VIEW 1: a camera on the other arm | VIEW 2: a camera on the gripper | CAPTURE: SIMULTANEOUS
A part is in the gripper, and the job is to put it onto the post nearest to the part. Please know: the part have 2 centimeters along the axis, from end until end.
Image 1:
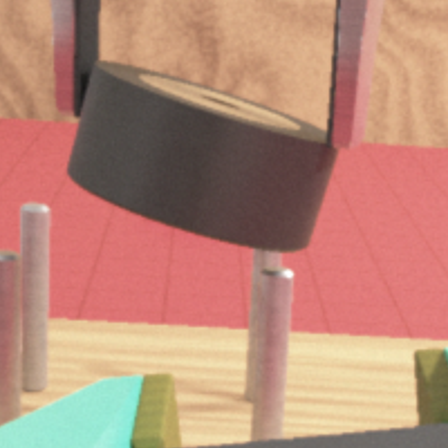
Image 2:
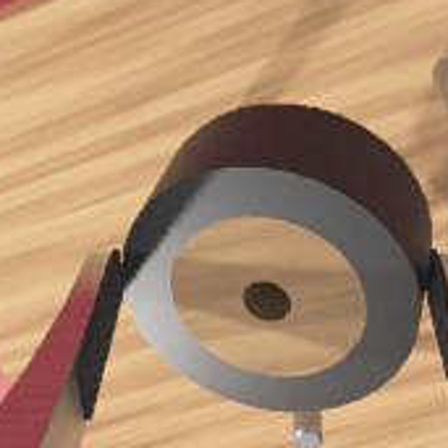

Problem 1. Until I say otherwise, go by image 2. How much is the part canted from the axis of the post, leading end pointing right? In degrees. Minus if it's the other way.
+12
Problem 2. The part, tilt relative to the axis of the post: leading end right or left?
Right
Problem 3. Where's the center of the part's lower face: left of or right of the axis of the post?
Right
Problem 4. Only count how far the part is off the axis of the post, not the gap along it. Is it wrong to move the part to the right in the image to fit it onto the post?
Yes
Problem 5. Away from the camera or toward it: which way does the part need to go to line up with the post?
away
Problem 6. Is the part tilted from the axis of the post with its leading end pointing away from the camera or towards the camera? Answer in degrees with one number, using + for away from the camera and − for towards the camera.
-6
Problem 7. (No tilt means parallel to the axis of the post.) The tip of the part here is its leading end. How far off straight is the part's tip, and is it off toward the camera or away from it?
6°, toward the camera
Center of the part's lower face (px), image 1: x=188, y=210
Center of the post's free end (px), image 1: x=277, y=268
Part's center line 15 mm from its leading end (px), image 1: x=212, y=128
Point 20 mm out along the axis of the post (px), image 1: x=283, y=157
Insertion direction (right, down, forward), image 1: [-0.08, 0.94, 0.33]
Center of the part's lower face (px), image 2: x=294, y=227
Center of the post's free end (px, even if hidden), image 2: x=212, y=245
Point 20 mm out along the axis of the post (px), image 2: x=205, y=307
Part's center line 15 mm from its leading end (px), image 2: x=273, y=282
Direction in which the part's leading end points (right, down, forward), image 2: [0.21, -0.61, 0.76]
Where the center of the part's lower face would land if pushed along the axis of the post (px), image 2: x=293, y=198
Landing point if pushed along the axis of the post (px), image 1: x=186, y=267
